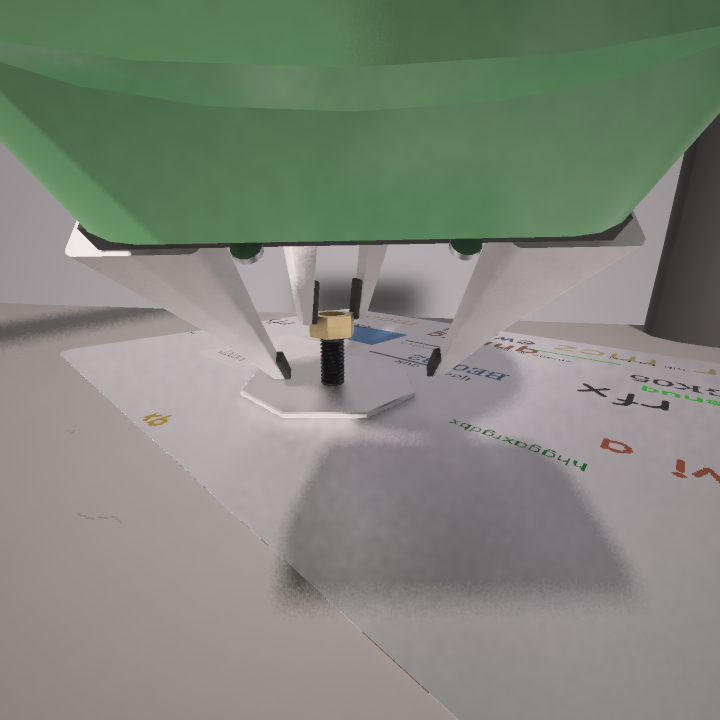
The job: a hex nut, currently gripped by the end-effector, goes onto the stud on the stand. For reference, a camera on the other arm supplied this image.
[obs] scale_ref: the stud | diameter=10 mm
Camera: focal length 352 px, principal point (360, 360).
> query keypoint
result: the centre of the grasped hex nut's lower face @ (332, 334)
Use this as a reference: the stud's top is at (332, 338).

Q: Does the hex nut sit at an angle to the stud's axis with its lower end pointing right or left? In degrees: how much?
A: right, 0.7°

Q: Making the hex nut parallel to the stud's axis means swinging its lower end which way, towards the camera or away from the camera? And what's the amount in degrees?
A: towards, 0.1°

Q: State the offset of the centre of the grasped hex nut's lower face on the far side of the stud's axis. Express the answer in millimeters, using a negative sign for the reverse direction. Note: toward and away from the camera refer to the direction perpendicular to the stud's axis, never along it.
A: 0

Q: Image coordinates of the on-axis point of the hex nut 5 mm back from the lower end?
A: (332, 322)

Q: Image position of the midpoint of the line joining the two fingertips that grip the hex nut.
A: (333, 320)

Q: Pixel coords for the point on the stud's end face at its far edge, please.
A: (332, 335)

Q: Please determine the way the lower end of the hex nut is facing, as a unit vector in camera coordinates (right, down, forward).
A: [0.00, 0.96, 0.29]

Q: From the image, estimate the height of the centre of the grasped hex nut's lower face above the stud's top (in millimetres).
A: 1 mm

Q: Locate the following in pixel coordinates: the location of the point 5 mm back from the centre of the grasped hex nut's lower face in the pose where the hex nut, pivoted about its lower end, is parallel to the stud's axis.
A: (332, 322)

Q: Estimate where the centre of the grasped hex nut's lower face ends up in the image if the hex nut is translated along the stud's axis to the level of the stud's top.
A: (332, 338)
